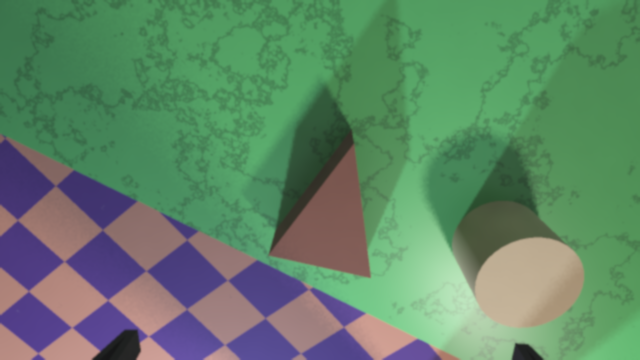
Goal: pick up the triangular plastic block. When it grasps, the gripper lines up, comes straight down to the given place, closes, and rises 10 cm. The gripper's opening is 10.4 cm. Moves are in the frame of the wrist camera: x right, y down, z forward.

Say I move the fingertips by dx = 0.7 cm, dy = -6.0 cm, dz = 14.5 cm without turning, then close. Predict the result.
It's held firmly, and lifts cleanly.
